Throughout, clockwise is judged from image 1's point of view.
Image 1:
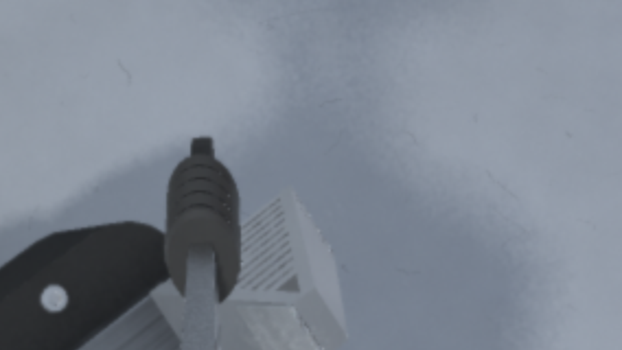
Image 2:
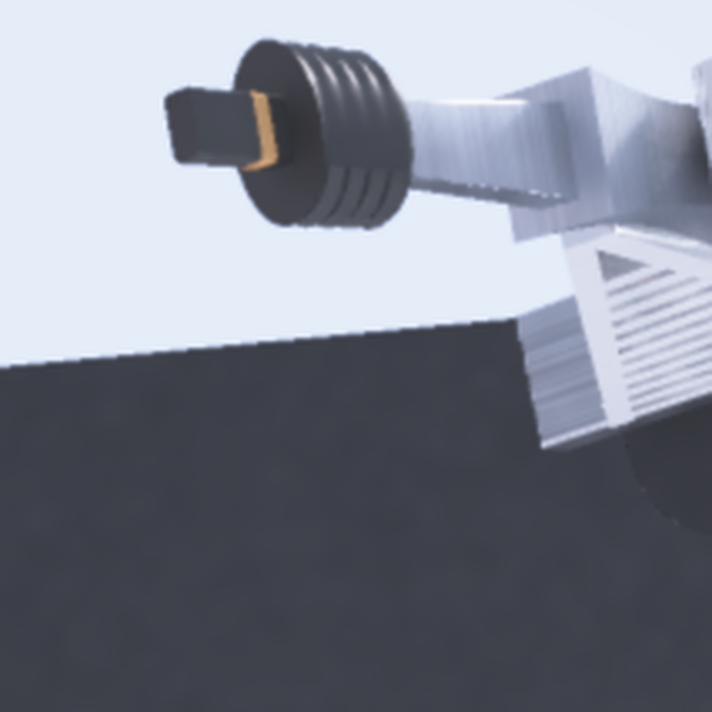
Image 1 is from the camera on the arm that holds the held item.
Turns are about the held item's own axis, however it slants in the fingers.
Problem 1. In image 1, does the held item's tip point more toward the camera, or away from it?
away

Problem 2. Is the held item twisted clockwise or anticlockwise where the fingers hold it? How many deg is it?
5° anticlockwise
